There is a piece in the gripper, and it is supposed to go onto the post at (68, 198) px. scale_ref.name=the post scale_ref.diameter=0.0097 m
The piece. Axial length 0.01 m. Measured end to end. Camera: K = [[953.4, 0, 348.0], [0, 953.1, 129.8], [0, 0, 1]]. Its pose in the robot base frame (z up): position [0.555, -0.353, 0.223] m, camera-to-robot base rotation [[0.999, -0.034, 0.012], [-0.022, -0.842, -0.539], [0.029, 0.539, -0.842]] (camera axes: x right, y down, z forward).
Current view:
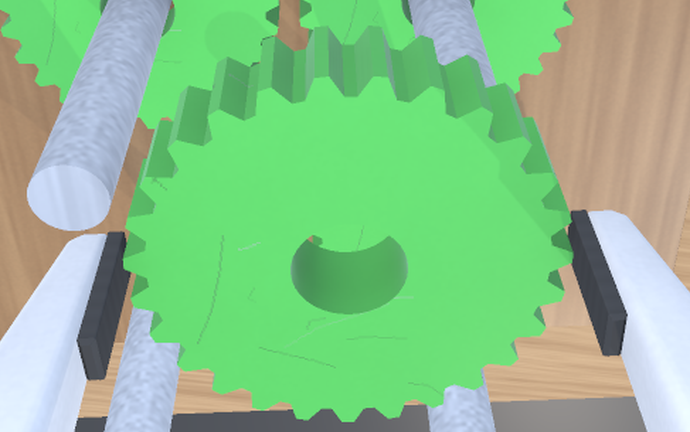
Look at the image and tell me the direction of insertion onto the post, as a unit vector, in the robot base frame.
[0.00, 0.00, -1.00]
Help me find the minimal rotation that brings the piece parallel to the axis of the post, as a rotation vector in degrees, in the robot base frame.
[0, 0, 0]
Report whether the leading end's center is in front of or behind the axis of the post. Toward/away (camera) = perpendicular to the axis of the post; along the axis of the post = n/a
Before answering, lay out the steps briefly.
Leading end at (346, 210), post at (68, 198)
Gap along the axis ≈ 6.0 mm
Pushed straight on, it lands at (345, 179)
Its miss has a component of 60.7 px toward the viewer
Scale that way ≈ 6.85 px/mm
Offset = 60.7 / 6.85 = 8.9 mm
Final answer: in front
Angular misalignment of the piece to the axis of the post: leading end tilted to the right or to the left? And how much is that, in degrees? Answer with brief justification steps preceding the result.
Leading end at (346, 210)
10 mm back along its center line: (349, 269)
If it were straight, that would be at (349, 269)
The difference has a component of 0.0 px to the right
At about 9.56 px/mm, that's 0.0 / 9.56 = 0.0 mm
Its tail end leans asin(0.0 / 10) = 0° that way
Final answer: 0°
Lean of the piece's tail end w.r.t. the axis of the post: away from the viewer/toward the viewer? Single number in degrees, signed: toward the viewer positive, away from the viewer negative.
0
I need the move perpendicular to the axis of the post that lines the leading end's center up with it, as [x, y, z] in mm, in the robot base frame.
[-32.6, -1.4, 0.0]
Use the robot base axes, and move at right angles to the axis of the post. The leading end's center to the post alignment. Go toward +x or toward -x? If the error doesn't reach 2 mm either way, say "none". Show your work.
Move to the right ≈ -31.4 mm, along [0.97, -0.23, 0.00]
Move away from the viewer ≈ 8.9 mm, along [-0.23, -0.97, 0.00]
x: -31.4 × 0.97 + 8.9 × -0.23 = -32.5 mm
Final answer: -x
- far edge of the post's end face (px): (66, 230)
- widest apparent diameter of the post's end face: 84 px
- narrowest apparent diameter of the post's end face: 64 px
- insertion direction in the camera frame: [-0.03, -0.54, 0.84]
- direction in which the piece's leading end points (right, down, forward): [-0.03, -0.54, 0.84]
